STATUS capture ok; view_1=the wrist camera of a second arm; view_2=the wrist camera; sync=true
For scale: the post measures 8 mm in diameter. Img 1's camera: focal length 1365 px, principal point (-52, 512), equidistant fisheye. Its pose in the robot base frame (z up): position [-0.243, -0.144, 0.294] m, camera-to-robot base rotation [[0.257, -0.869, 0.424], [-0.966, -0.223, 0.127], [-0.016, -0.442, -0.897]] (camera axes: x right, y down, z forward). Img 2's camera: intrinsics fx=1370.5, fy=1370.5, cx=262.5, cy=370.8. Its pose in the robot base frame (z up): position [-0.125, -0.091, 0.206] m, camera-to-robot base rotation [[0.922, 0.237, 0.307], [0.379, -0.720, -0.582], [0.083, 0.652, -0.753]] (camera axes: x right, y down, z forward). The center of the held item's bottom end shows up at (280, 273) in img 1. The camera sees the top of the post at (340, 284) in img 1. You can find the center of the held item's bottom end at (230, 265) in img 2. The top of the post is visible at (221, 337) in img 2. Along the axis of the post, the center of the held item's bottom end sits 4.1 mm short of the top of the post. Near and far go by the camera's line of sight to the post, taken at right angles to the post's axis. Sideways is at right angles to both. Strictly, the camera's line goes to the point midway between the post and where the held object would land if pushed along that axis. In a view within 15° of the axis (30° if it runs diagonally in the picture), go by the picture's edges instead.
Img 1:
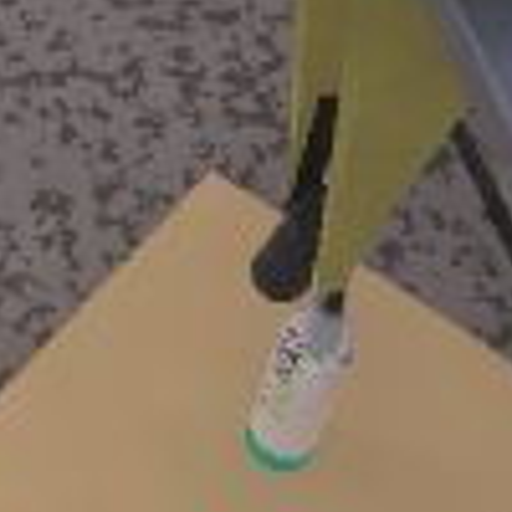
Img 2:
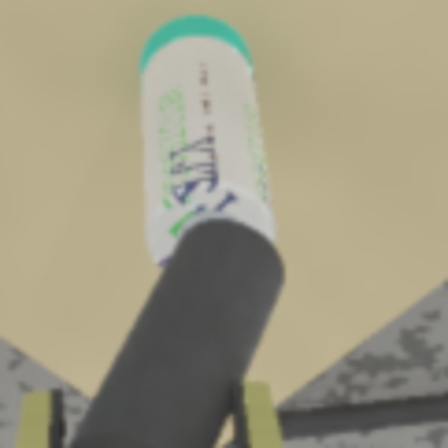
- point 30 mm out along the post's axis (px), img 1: (379, 181)
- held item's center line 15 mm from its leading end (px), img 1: (301, 248)
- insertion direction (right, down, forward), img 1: [0.02, 0.44, 0.90]
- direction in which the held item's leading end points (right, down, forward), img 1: [-0.02, 0.12, 0.99]
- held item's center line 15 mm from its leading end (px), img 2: (185, 360)
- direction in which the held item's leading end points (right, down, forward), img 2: [0.25, -0.62, 0.74]
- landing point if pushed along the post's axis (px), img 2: (227, 240)
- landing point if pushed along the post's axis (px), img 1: (276, 286)

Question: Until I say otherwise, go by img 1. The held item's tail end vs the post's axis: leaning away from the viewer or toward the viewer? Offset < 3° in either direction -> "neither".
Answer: toward

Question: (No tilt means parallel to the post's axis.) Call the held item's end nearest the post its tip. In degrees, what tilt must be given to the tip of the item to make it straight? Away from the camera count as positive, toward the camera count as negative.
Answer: -17°

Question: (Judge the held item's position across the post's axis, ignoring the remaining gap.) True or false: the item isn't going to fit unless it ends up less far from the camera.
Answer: False

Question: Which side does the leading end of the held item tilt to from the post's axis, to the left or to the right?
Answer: left

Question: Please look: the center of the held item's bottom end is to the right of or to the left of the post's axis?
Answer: left

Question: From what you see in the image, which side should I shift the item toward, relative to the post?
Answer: The right
